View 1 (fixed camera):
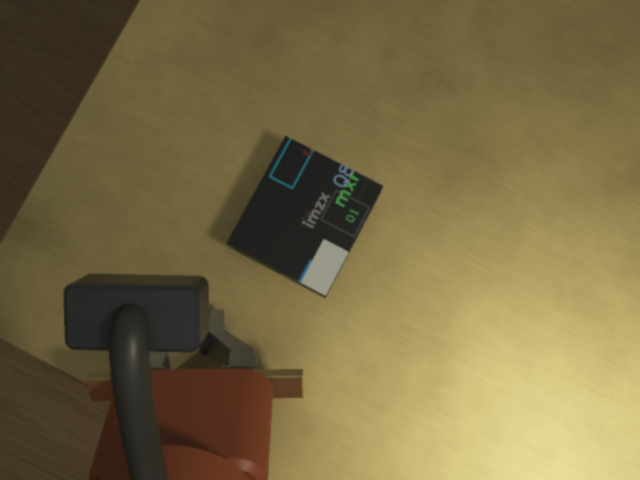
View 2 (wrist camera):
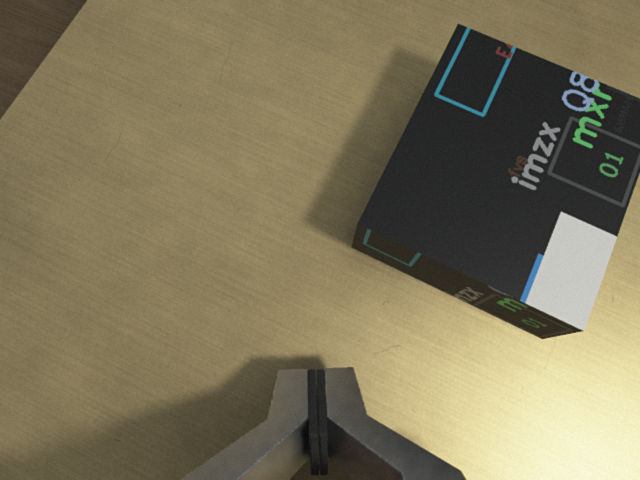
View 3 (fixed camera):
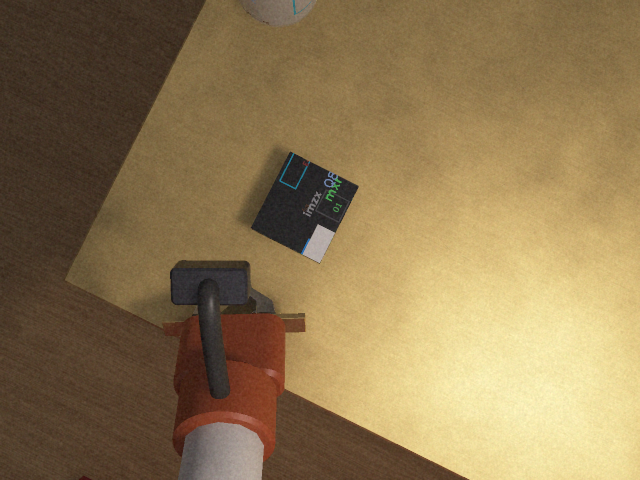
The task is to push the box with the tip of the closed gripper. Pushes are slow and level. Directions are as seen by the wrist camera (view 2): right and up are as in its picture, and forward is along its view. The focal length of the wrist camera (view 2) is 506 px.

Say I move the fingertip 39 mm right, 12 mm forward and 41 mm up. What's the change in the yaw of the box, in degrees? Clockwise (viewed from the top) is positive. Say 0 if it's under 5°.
0

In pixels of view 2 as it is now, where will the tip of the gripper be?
(442, 243)

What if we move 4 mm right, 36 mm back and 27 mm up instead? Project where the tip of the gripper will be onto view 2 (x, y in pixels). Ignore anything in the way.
(334, 312)
